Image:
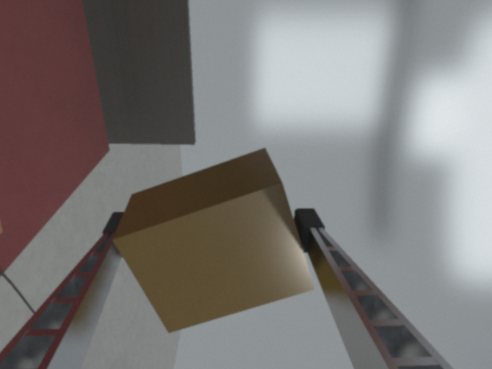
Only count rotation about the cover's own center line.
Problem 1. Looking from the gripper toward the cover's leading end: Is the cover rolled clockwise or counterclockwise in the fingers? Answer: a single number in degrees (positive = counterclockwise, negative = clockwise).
19
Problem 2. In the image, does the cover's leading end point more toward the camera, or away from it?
away
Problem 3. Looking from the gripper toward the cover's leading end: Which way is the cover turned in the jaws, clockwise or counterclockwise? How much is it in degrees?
counterclockwise, 19°
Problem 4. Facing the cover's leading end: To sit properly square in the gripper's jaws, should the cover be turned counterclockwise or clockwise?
counterclockwise
